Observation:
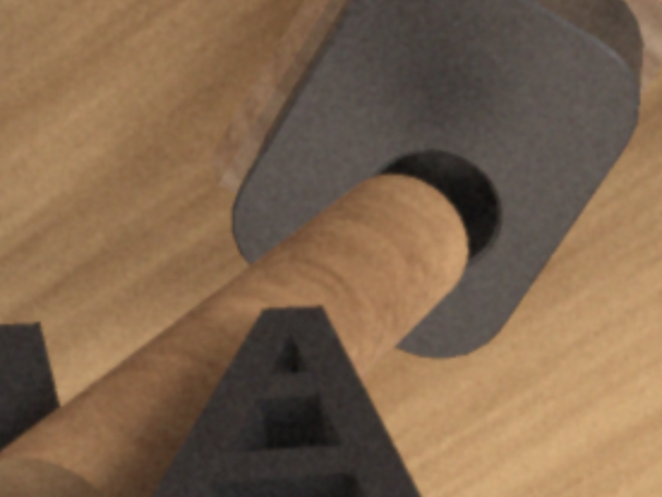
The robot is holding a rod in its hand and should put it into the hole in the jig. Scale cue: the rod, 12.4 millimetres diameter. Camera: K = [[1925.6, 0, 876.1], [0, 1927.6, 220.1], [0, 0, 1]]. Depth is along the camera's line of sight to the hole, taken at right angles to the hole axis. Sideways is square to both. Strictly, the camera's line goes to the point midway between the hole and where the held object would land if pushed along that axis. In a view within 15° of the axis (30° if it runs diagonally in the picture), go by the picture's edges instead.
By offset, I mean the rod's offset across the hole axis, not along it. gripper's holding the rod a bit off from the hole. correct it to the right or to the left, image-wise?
to the right
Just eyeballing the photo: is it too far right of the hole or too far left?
It's too far left.
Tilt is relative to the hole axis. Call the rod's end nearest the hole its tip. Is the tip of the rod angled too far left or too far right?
Too far right
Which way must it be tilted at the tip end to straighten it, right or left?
left
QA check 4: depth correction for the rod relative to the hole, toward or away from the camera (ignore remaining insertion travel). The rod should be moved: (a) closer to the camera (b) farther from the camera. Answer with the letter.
b
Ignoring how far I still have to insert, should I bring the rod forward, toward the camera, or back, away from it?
I should bring it back.
